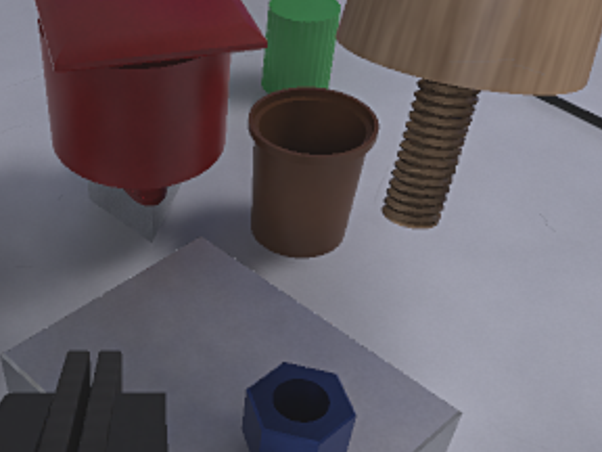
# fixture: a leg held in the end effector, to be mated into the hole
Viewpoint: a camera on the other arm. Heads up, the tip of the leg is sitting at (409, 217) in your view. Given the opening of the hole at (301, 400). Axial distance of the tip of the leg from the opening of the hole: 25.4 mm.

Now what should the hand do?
Tilt the leg's upper end 2° to the left and 14° nearer to the camera, pivoting on its leading end. Shift the leg 9.0 mm to the left and 14.0 mm nearer to the camera. Then push it straight in.

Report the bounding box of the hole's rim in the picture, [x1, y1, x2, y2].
[272, 378, 329, 422]

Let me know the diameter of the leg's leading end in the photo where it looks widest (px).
58 px

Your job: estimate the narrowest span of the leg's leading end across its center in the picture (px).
21 px

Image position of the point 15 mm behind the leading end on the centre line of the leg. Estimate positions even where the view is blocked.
(443, 105)

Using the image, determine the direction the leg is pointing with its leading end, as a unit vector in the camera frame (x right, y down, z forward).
[-0.11, 0.80, 0.59]

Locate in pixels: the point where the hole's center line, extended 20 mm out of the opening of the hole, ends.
(319, 301)

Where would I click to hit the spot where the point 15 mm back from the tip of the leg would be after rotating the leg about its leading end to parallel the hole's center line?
(436, 117)

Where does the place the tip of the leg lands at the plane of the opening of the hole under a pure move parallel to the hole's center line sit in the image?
(374, 348)
